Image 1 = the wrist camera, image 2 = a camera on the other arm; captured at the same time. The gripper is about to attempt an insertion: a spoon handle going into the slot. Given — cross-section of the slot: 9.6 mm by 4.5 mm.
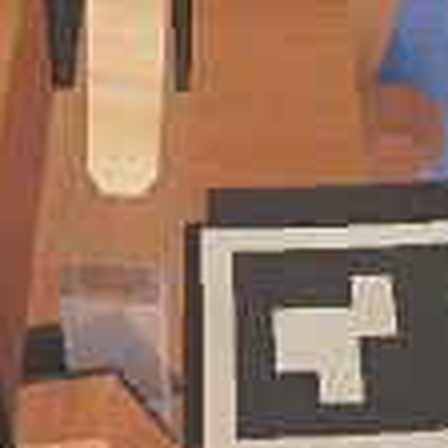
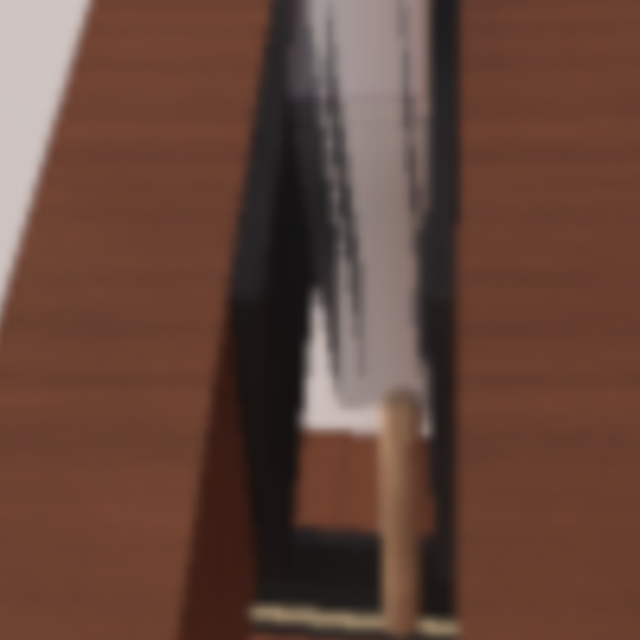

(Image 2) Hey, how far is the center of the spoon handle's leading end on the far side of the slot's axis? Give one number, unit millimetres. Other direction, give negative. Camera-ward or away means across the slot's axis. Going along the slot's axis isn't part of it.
2.0
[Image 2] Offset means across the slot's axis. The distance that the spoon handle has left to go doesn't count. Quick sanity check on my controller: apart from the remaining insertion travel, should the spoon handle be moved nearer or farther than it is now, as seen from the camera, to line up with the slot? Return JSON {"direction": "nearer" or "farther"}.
{"direction": "nearer"}
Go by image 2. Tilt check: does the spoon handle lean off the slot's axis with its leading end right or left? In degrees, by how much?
right, 2 degrees
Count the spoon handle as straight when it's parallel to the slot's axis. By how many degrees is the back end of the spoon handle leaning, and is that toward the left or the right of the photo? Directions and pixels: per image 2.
2°, toward the left.
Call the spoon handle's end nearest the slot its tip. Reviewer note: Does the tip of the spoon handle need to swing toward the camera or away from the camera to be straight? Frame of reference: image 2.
The tip needs to swing 3° away from the camera.
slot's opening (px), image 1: (112, 279)
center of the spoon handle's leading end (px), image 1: (122, 189)
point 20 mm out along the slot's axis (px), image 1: (105, 179)
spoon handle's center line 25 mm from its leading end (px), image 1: (125, 47)
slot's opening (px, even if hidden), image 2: (392, 327)
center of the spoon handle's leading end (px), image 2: (400, 416)
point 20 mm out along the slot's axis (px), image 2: (405, 446)
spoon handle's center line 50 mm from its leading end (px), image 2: (402, 607)
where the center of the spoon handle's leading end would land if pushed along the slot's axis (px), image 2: (389, 302)
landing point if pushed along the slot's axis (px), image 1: (127, 282)
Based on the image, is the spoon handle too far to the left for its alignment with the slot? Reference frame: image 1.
No
